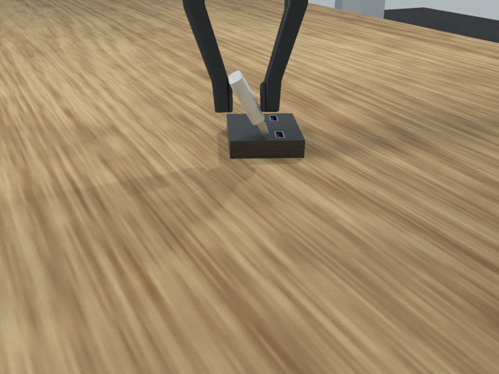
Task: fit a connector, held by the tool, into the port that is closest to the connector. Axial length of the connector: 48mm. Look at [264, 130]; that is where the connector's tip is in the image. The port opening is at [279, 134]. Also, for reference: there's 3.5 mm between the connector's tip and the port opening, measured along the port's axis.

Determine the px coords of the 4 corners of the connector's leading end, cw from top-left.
[261, 127], [266, 125], [268, 133], [263, 136]

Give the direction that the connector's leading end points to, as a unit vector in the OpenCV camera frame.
[0.44, 0.69, 0.57]

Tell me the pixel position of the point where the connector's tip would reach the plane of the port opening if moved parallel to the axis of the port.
[264, 135]

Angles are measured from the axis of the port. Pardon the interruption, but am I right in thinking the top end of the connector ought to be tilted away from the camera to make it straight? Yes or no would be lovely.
Yes

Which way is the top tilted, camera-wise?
Toward the camera.

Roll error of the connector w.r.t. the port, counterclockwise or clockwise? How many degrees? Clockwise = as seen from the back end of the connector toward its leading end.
Can't tell exactly from this view: somewhere between 13.0° clockwise and 15.0° counterclockwise. I'd look again from closer, or from another side.

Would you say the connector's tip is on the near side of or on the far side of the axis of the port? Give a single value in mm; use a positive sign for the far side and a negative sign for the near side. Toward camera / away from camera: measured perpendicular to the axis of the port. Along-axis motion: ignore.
-2

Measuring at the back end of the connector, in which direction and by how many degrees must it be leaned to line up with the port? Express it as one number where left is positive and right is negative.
-26.2°

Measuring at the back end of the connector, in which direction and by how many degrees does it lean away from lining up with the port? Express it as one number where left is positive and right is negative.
+26.2°

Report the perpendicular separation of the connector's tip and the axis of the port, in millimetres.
11
